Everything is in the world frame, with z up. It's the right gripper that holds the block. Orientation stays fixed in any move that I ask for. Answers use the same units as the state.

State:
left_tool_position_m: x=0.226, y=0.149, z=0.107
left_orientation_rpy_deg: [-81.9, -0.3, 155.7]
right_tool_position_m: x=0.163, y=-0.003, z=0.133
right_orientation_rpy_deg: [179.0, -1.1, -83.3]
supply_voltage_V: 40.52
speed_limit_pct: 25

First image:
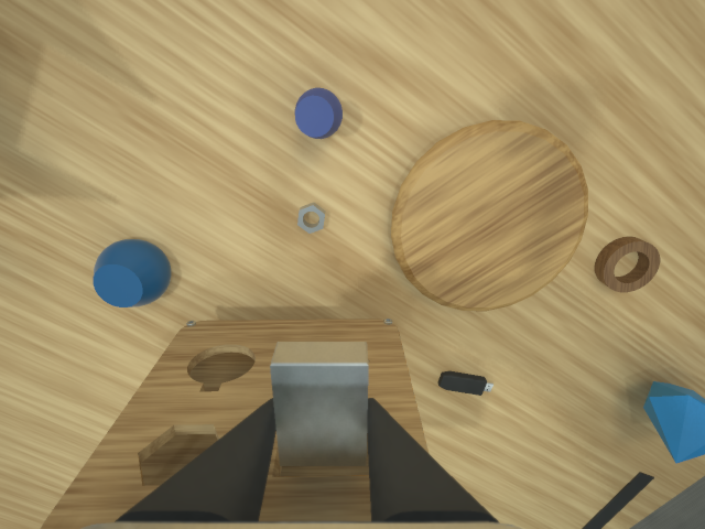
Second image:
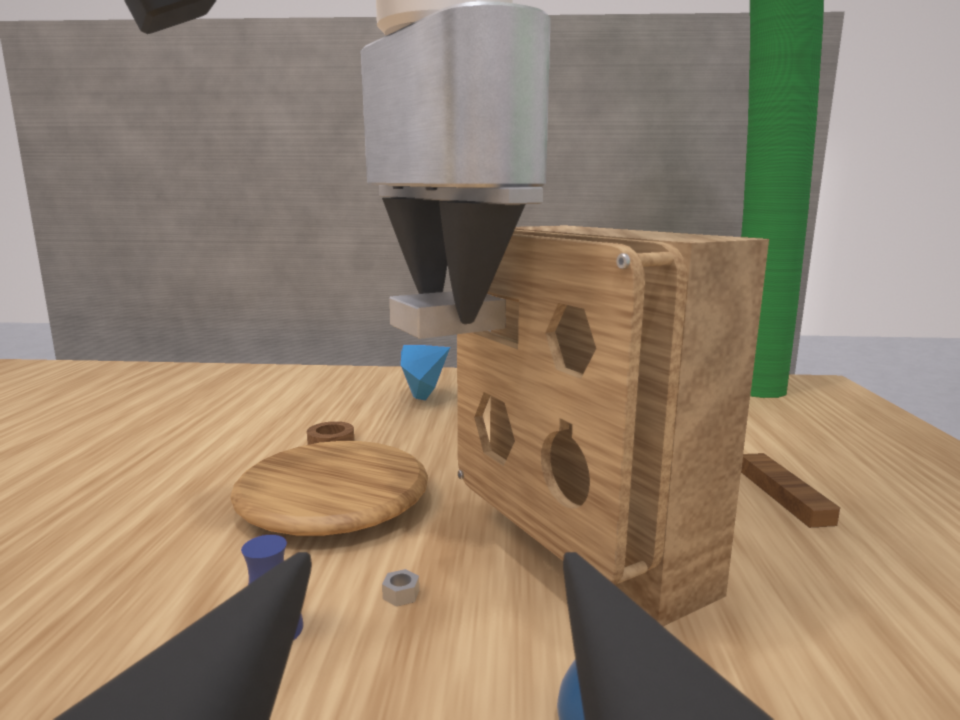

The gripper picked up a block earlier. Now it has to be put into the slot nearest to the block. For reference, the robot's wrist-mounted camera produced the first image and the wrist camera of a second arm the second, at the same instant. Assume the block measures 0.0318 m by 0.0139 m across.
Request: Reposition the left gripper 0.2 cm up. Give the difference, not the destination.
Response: x=0.000, y=0.000, z=0.002
